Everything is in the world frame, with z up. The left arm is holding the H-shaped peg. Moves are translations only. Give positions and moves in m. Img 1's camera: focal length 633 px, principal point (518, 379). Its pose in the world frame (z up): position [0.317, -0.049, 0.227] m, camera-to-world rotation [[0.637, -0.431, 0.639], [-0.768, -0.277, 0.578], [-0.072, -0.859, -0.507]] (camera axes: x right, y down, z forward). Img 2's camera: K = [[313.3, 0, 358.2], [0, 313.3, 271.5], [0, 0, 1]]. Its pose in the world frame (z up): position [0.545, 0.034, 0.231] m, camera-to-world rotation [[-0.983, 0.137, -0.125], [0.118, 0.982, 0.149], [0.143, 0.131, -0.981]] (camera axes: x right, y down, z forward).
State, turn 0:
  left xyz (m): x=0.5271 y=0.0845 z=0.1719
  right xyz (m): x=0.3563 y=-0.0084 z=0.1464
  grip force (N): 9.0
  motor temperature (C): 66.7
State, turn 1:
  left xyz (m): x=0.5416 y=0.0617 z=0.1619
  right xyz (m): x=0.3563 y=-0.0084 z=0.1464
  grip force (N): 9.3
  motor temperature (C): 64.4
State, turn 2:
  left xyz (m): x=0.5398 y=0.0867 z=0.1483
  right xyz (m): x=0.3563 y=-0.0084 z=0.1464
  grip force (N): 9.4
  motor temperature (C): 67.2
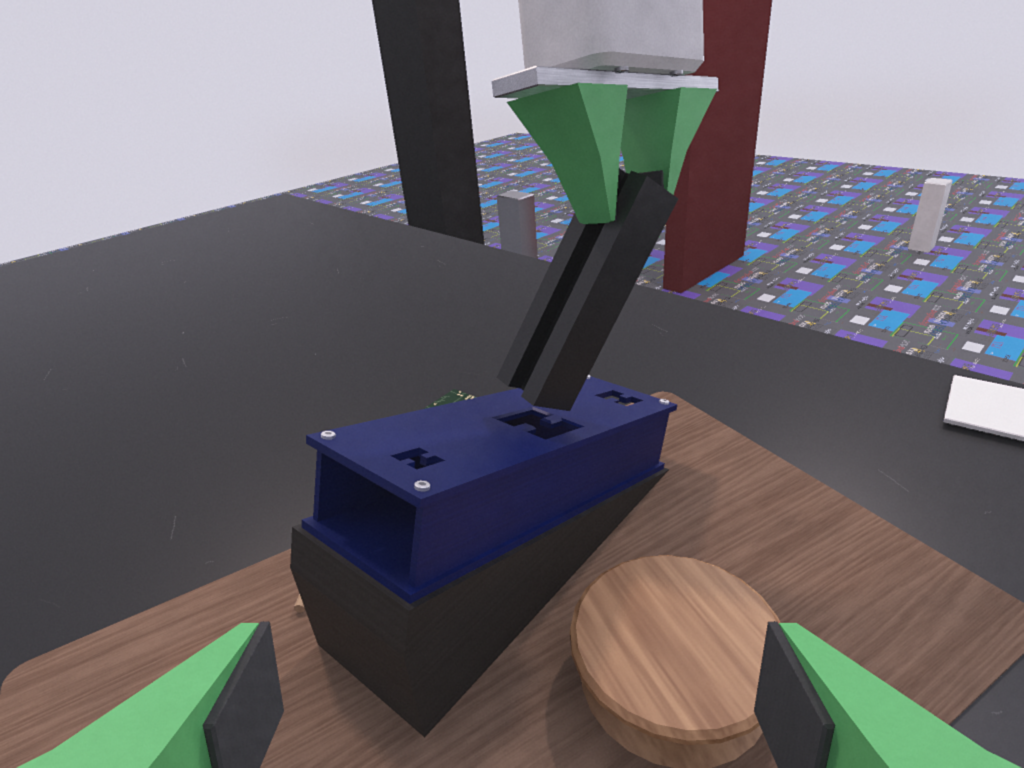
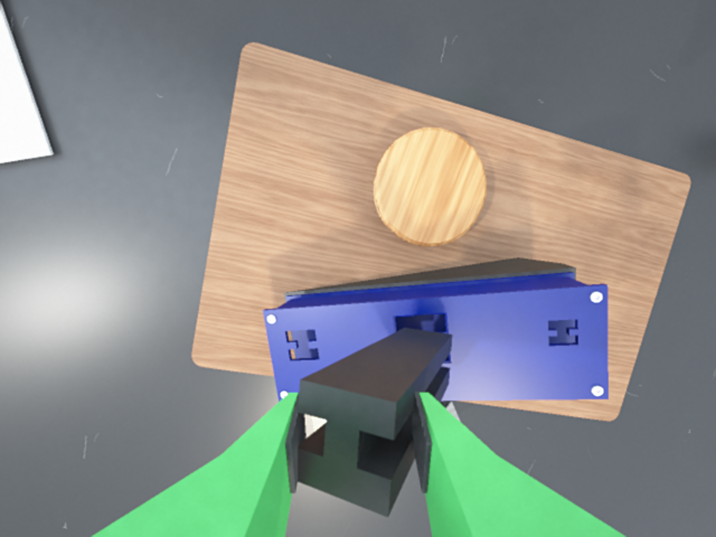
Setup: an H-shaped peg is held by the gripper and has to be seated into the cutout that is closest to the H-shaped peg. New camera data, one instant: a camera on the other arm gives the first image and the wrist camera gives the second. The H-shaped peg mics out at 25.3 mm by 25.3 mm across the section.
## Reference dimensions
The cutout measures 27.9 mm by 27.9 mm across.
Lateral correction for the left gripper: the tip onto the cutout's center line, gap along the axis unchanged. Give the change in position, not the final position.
x=0.0017 y=-0.0037 z=-0.0006

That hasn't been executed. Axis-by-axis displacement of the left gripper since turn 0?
x=0.0127 y=0.0022 z=-0.0236

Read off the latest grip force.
9.4 N

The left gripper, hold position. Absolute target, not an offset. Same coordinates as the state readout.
x=0.5398 y=0.0867 z=0.1483
